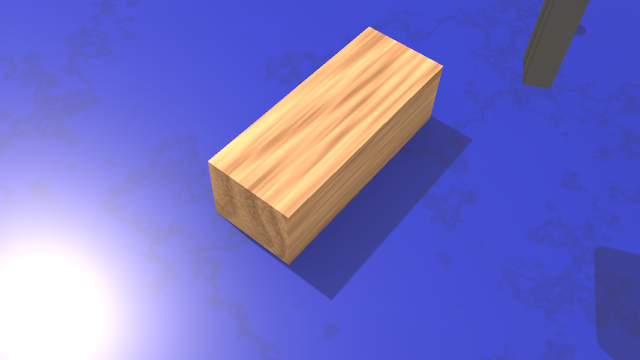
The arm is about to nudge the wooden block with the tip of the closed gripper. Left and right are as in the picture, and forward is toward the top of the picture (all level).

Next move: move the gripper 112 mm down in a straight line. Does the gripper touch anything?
Yes
